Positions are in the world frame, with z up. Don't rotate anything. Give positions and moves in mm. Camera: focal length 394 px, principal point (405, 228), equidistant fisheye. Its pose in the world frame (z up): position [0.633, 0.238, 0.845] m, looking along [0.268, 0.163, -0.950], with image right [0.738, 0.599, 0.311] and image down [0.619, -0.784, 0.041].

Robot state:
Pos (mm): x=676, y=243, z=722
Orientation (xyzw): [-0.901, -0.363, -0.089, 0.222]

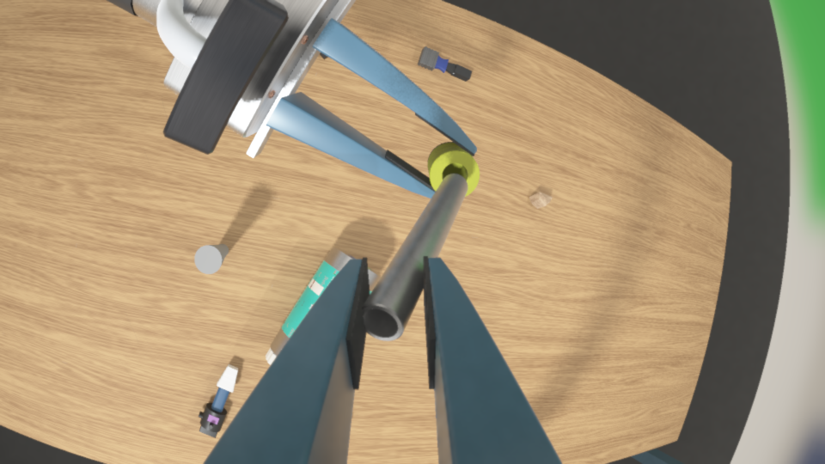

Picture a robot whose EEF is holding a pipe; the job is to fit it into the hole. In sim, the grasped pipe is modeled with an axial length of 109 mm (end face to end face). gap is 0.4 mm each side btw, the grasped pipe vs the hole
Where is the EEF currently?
x=676, y=243, z=722
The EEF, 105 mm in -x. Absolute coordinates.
x=571, y=243, z=722
